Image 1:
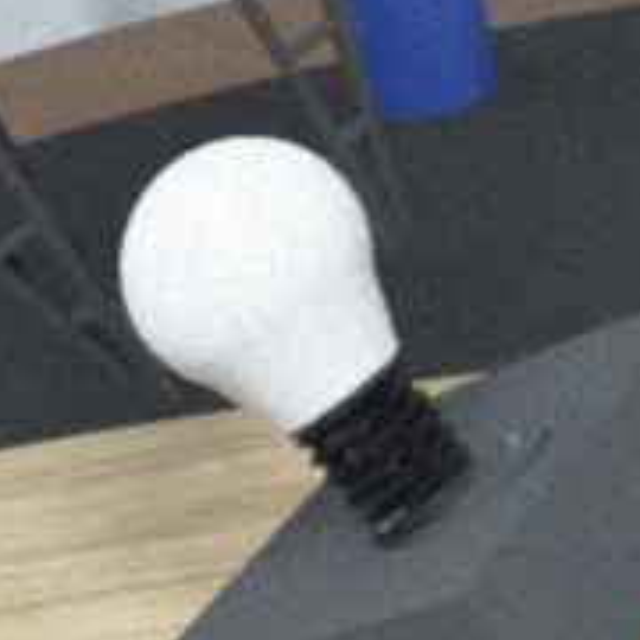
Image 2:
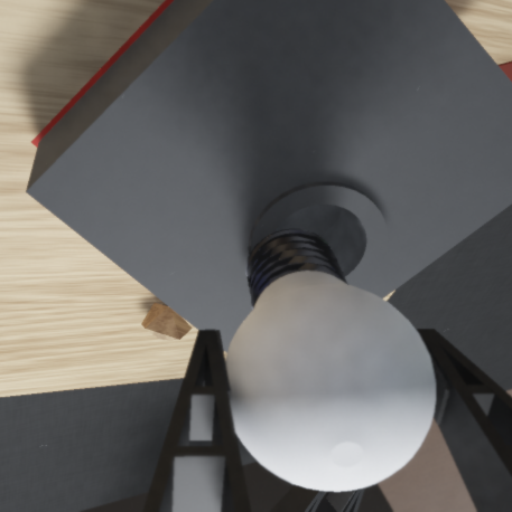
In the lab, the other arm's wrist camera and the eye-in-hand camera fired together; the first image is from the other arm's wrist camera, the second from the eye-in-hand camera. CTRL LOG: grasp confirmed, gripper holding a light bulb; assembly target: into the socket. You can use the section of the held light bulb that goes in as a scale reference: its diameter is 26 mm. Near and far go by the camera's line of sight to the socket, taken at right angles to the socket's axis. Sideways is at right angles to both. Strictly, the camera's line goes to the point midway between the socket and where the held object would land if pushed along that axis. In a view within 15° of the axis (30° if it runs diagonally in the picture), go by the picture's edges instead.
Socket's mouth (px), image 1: (455, 476)
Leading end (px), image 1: (423, 501)
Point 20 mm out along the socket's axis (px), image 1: (398, 389)
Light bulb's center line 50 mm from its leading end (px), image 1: (261, 284)
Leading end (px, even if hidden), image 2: (290, 266)
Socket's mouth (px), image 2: (318, 246)
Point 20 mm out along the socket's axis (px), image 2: (335, 285)
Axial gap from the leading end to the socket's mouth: 1 mm
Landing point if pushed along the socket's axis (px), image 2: (289, 264)
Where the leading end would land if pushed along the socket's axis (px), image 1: (426, 505)
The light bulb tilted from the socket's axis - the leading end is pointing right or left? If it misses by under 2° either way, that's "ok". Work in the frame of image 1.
Right
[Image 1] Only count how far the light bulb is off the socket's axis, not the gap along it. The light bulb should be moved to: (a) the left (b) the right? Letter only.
b
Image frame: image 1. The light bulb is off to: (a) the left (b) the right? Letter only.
a
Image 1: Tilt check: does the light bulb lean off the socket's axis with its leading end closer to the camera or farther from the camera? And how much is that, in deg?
Closer, 4°
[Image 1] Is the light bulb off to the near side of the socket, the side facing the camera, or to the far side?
near
